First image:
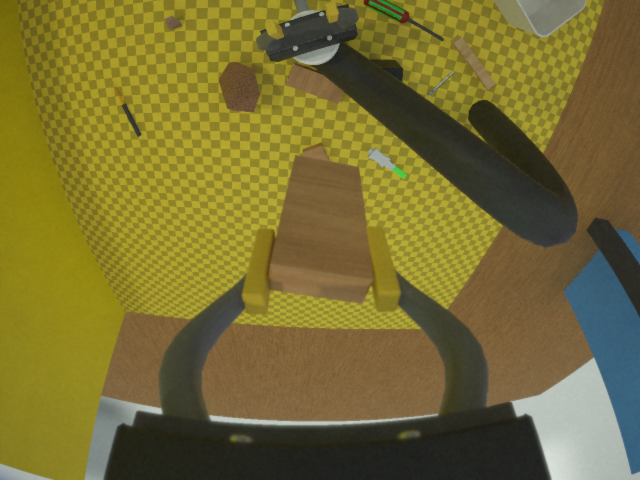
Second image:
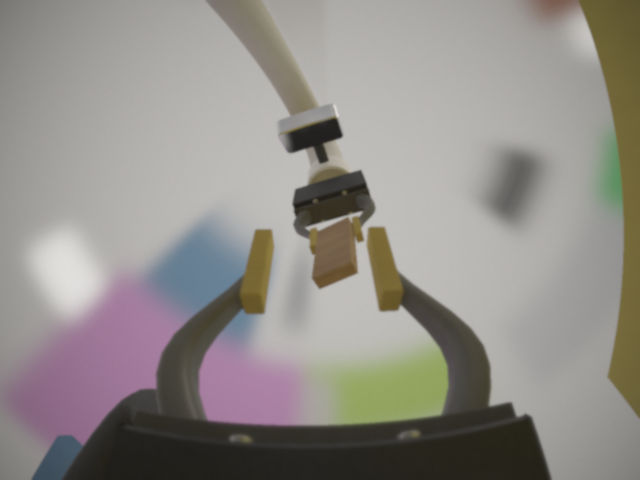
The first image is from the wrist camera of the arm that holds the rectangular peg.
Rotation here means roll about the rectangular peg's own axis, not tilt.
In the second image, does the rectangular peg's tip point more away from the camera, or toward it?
toward
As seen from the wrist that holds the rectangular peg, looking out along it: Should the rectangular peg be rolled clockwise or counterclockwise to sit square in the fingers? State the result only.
counterclockwise
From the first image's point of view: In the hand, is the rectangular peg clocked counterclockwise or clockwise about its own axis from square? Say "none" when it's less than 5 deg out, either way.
clockwise
